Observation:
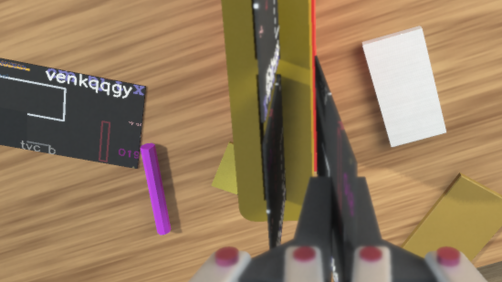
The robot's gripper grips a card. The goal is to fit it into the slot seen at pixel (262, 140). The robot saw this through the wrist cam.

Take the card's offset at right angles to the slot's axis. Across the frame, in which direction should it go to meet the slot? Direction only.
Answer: left

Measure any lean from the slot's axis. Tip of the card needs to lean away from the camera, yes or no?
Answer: No

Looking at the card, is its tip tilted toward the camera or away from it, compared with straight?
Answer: away

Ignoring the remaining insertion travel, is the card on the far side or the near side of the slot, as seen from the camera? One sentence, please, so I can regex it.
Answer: It is on the near side.

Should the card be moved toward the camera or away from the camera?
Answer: away from the camera

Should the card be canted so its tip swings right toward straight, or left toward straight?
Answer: Right

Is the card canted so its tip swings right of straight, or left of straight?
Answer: Left
